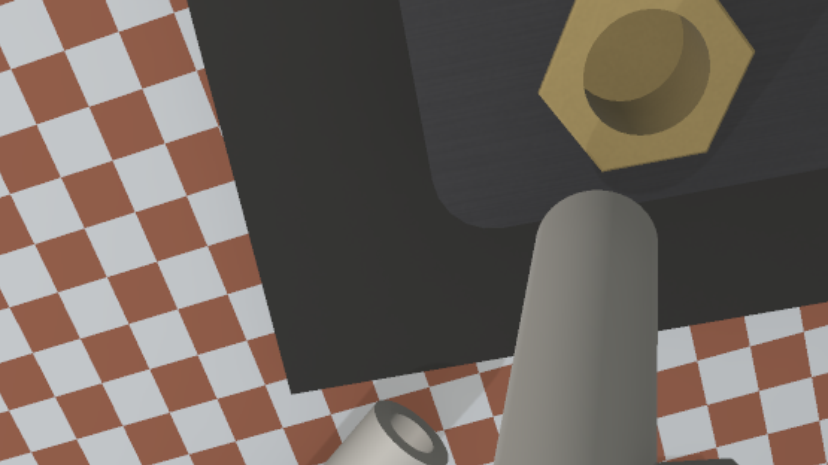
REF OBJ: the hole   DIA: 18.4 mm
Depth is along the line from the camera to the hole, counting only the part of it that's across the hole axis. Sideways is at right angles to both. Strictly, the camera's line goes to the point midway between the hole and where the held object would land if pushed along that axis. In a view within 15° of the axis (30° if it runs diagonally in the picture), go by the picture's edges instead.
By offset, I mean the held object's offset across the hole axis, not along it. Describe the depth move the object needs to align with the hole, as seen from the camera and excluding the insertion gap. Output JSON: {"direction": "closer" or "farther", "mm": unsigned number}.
{"direction": "closer", "mm": 16.5}
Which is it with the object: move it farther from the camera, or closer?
Move it closer to the camera, 16.5 mm.
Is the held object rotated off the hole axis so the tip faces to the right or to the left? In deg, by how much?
right, 11°
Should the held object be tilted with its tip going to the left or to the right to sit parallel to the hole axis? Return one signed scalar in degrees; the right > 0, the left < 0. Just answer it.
-11
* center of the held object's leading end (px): (596, 246)
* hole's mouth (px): (646, 73)
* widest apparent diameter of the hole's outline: 133 px
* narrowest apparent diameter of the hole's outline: 119 px
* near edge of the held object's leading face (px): (569, 196)
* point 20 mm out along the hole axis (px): (672, 111)
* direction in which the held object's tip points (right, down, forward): [0.19, -0.55, 0.81]
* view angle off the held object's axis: 26°
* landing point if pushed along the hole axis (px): (587, 223)
